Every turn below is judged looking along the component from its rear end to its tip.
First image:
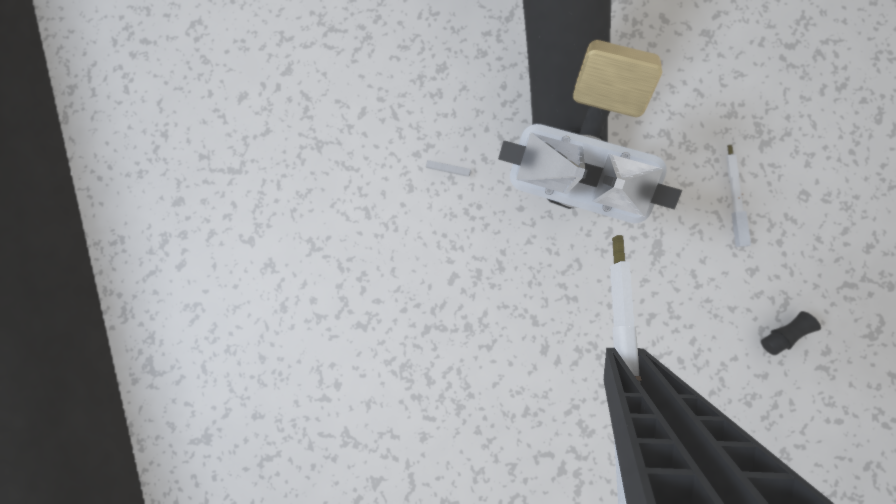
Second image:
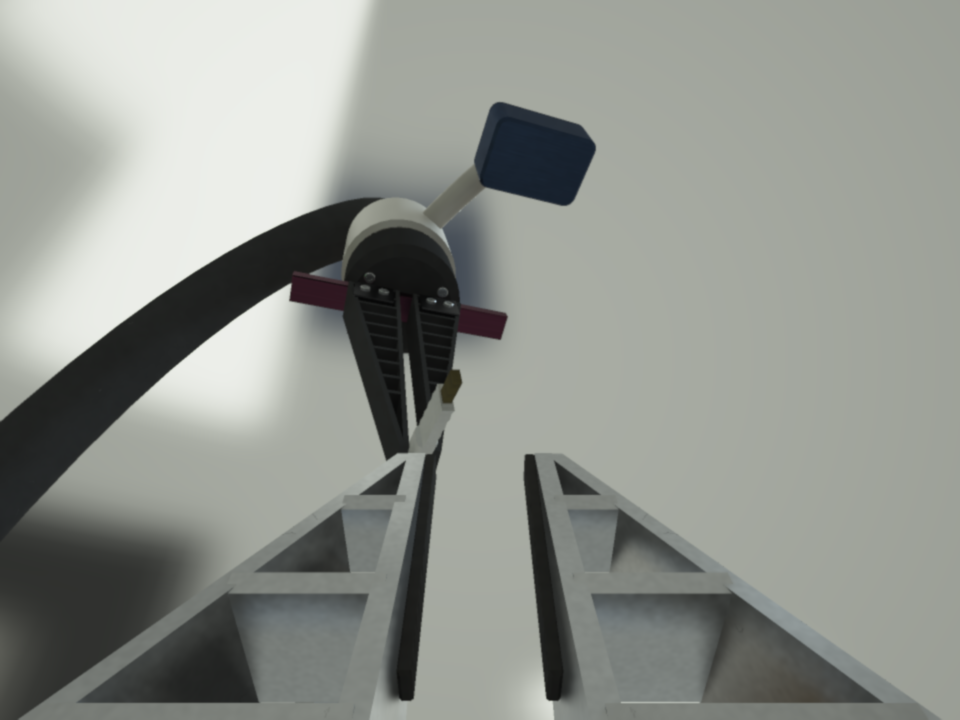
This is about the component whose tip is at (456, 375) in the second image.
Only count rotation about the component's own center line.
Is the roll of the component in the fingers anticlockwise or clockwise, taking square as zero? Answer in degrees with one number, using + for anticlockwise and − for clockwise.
-11
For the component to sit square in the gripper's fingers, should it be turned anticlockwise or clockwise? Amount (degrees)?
anticlockwise, 11°
